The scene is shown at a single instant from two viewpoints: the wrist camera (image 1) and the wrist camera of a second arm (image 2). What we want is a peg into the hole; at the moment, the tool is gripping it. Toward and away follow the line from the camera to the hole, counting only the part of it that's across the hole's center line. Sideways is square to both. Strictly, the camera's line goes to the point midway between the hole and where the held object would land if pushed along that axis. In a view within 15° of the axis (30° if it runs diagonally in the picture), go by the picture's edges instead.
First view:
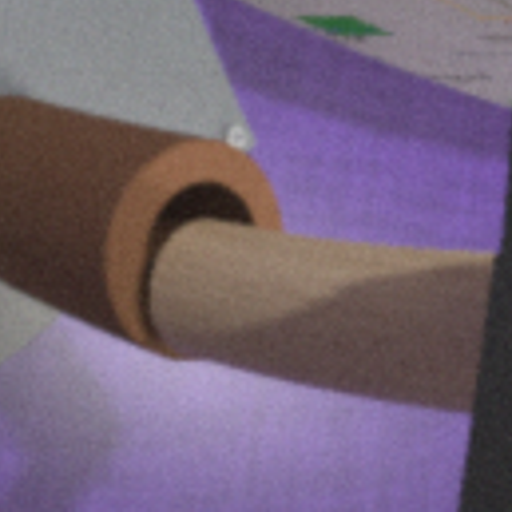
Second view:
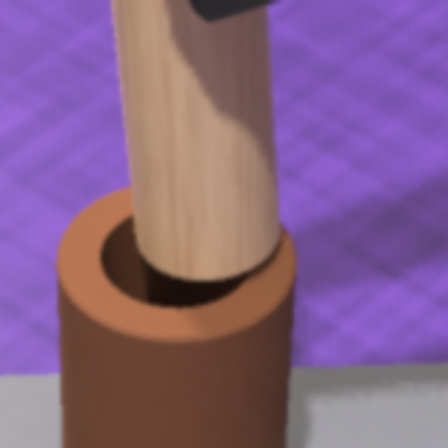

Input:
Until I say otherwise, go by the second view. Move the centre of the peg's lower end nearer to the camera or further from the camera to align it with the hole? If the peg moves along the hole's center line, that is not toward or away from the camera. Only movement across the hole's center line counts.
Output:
nearer

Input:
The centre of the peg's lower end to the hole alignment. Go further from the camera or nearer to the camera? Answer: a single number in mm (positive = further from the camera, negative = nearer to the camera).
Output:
-2.4

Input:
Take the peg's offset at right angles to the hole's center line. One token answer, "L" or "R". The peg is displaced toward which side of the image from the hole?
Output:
R

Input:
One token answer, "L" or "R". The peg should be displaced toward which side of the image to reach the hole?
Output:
L

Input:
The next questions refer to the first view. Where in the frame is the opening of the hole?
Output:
(204, 252)

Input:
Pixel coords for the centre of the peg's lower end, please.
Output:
(203, 288)

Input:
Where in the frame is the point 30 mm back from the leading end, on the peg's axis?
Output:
(441, 329)

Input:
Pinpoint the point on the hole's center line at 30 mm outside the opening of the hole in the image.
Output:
(423, 301)

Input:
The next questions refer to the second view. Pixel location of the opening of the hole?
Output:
(176, 256)

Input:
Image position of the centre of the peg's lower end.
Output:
(208, 231)

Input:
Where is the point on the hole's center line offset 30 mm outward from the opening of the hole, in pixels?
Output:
(179, 51)

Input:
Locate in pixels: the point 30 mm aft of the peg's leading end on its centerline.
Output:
(191, 23)

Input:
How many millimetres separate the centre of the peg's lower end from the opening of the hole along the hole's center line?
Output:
2.0 mm

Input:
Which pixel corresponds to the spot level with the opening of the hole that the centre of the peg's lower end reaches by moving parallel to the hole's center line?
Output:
(208, 243)

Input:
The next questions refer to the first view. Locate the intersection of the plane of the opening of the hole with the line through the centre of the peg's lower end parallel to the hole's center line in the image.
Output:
(191, 285)
